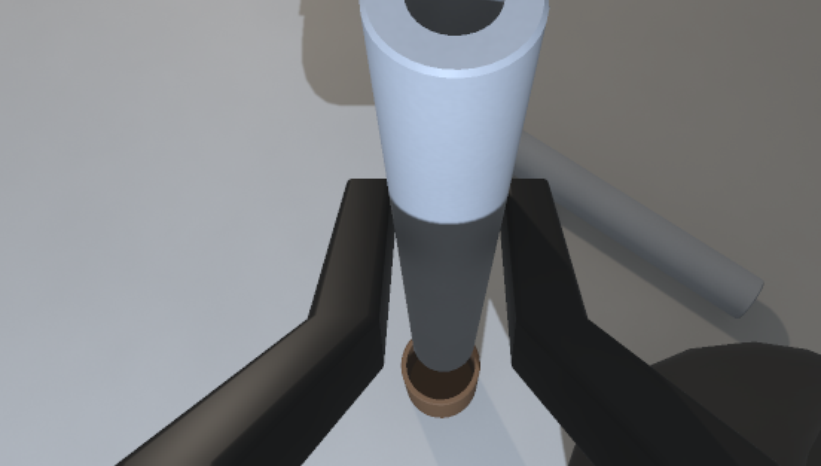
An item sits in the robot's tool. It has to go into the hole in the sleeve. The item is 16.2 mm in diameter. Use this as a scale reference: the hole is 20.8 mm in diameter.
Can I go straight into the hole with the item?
Yes. It's lined up and straight, so push it straight in.
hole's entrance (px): (440, 364)
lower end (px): (443, 340)
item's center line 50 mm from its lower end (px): (445, 284)
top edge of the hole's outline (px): (440, 330)
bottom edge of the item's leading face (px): (443, 371)
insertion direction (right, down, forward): [0.00, 0.43, 0.90]
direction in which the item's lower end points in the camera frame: [-0.01, 0.41, 0.91]
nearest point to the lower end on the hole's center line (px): (439, 340)
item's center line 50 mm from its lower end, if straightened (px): (442, 278)
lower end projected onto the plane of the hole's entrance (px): (444, 364)
